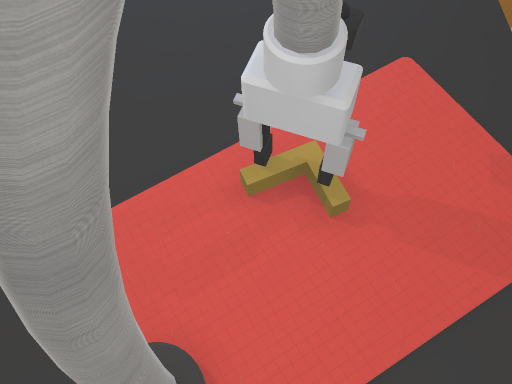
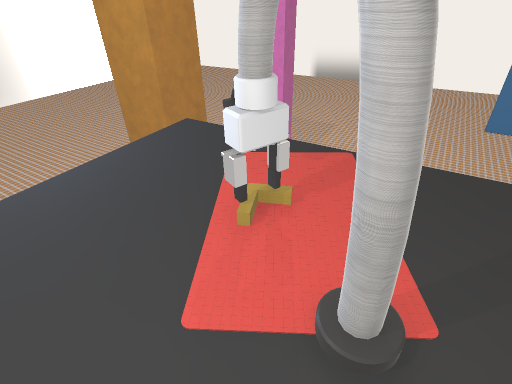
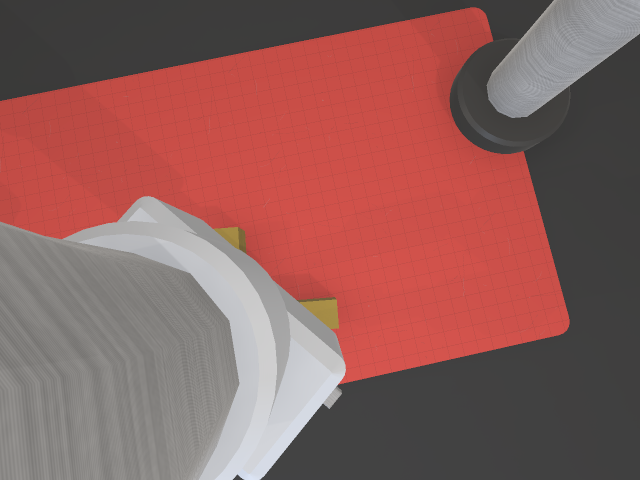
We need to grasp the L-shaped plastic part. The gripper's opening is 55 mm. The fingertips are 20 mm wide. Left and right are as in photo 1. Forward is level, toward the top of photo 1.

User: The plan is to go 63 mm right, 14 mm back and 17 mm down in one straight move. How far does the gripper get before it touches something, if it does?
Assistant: About 25 mm
